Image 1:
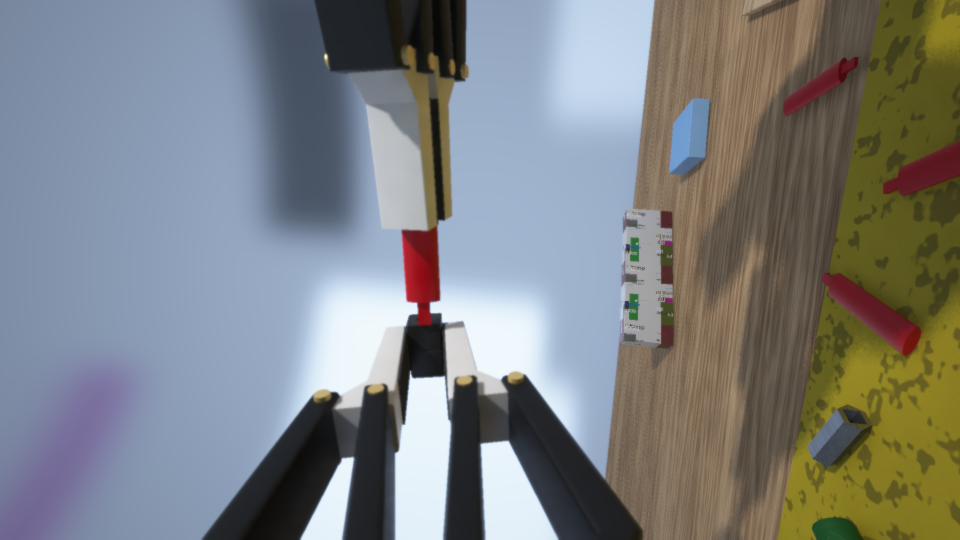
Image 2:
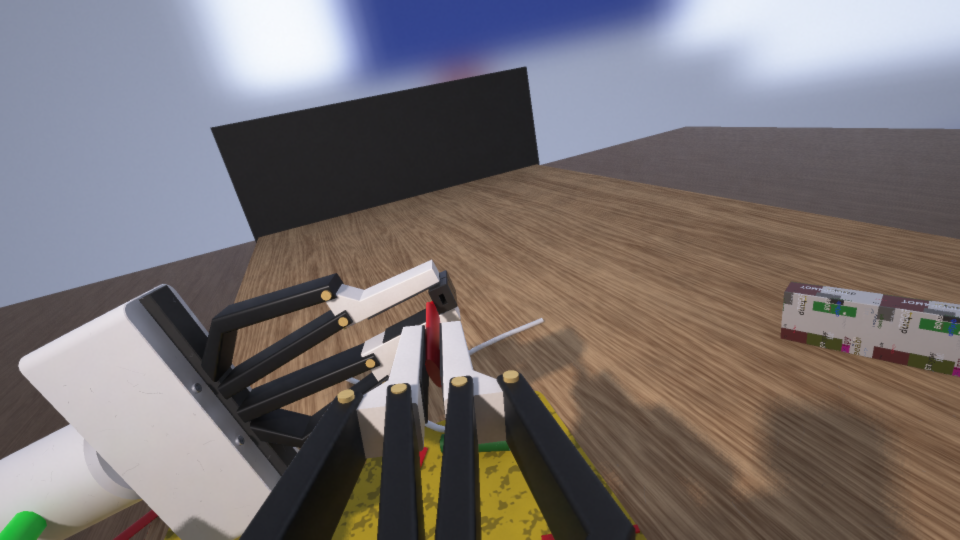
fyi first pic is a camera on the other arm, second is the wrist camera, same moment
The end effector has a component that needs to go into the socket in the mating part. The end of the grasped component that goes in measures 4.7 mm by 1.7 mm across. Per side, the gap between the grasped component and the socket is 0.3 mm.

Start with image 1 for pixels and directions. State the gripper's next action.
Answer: Swing the component's tail end 2° left, pivoting on its tip. Move the component 5.7 mm away from the camera. Then guide it straight in.
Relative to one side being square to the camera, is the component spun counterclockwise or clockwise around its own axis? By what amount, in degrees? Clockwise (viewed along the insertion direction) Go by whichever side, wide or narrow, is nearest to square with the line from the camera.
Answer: Hard to tell from this view: somewhere between 27° clockwise and 10° counterclockwise. A closer look or another angle would help.
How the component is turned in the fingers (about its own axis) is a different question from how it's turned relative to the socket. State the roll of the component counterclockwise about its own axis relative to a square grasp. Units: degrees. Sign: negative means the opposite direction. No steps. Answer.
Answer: 19
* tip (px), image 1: (424, 324)
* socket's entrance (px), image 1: (424, 318)
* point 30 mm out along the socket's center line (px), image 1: (417, 243)
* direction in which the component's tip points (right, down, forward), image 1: [0.01, 0.95, 0.31]
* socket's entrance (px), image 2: (443, 299)
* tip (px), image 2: (432, 305)
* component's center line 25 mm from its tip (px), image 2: (433, 328)
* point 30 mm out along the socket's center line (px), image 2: (443, 324)
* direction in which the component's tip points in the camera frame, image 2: [-0.11, -0.31, 0.94]
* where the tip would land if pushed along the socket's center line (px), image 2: (432, 305)
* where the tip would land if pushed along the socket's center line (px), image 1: (424, 324)
